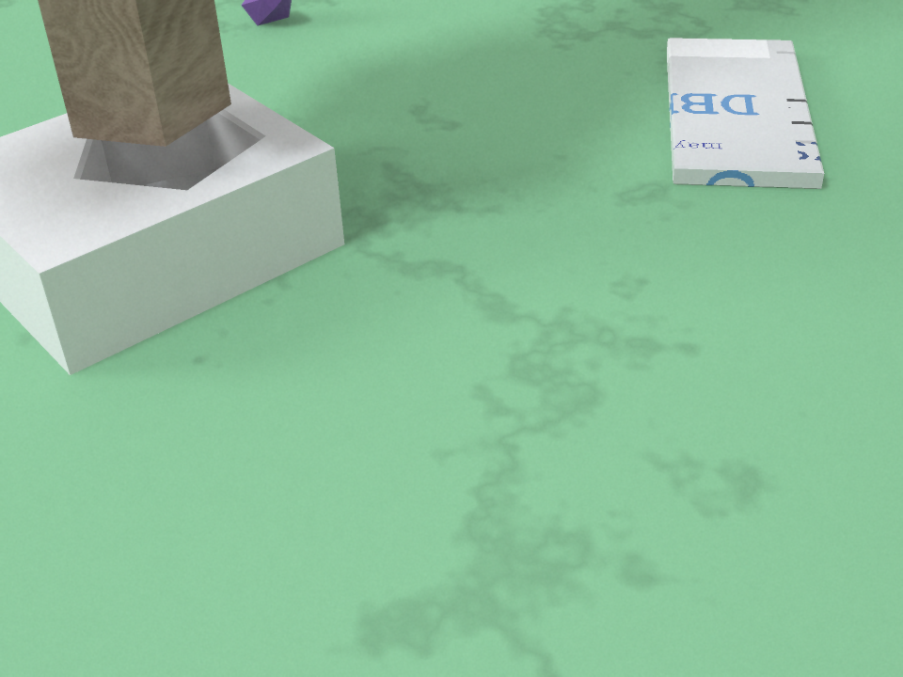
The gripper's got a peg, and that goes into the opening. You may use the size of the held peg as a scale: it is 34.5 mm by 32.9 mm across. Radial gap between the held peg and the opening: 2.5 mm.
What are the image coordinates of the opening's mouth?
(165, 142)

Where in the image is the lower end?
(148, 109)

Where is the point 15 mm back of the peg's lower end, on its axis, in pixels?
(135, 46)

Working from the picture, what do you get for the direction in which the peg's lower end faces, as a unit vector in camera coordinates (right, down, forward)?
[0.03, 0.78, 0.62]

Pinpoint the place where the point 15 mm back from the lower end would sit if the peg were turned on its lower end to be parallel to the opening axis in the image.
(135, 46)

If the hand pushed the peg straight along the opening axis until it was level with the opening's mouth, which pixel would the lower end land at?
(155, 142)

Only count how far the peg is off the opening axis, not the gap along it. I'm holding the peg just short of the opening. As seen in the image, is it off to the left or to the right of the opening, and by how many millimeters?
To the left, 2.1 mm

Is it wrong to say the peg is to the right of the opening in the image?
Yes

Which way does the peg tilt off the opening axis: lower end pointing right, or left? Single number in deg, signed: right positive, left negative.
0

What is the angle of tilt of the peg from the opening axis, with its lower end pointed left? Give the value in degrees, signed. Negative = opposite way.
0

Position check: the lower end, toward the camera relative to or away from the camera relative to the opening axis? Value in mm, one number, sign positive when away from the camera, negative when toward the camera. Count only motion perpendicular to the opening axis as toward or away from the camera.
1.1

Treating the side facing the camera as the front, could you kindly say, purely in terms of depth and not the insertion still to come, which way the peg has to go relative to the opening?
Toward the front
